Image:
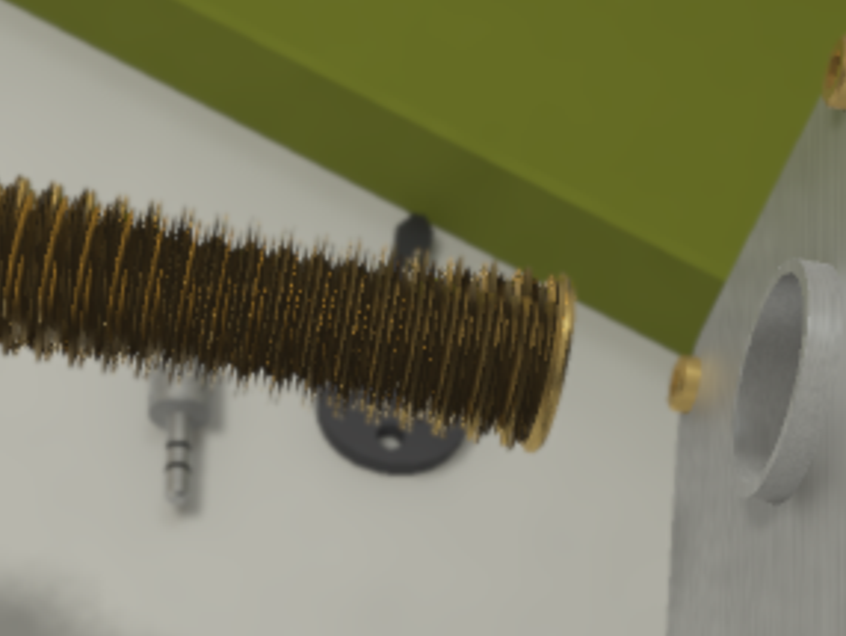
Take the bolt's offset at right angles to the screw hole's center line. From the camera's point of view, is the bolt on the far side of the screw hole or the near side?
The far side
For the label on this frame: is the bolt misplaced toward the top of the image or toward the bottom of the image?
Bottom
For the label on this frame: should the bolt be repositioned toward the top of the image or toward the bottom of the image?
Top
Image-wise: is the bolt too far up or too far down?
Too far down
